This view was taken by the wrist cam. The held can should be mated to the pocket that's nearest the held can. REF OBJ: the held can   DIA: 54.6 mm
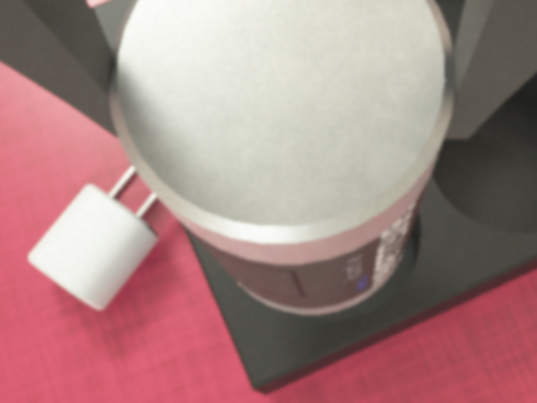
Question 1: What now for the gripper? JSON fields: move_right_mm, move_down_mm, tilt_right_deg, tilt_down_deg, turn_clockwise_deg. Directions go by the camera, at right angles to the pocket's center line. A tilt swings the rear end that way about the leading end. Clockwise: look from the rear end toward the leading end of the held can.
{"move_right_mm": 3.4, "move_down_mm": -6.2, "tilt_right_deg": 0, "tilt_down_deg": -2, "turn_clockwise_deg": 0}
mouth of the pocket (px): (327, 228)
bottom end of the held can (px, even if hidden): (312, 218)
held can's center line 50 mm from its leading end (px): (300, 162)
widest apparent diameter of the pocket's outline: 187 px
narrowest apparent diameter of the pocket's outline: 179 px
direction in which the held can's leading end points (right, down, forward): [0.00, 0.20, 0.98]
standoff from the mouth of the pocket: 33.9 mm
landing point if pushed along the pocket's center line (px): (317, 247)
